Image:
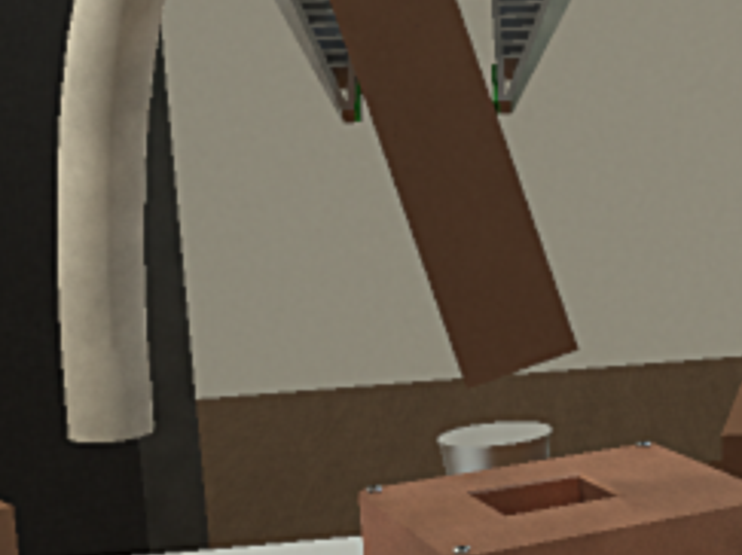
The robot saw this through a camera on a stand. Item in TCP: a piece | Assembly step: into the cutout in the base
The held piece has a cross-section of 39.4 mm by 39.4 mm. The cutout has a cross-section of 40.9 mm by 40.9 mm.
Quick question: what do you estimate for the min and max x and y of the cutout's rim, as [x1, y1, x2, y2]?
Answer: [468, 473, 621, 515]
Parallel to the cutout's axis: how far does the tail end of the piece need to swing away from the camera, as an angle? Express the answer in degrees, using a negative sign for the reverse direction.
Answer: -7
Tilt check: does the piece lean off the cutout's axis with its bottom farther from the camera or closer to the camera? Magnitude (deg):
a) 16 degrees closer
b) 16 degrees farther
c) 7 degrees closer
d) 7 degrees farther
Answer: c
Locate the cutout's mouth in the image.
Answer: [544, 493]
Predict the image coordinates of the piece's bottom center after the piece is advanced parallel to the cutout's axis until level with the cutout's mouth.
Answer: [532, 492]
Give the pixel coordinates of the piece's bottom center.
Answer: [523, 367]
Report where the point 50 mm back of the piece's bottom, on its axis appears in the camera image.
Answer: [476, 230]
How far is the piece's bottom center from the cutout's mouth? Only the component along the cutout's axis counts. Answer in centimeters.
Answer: 4.5 cm
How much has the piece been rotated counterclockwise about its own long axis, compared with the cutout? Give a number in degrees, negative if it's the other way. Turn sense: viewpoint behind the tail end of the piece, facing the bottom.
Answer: -19
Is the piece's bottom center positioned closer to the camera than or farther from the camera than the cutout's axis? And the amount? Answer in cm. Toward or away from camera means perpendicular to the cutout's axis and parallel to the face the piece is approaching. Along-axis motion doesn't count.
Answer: Unclear from this view: probably between 1.1 cm closer and 0.8 cm farther. I'd look again from closer, or from another side.
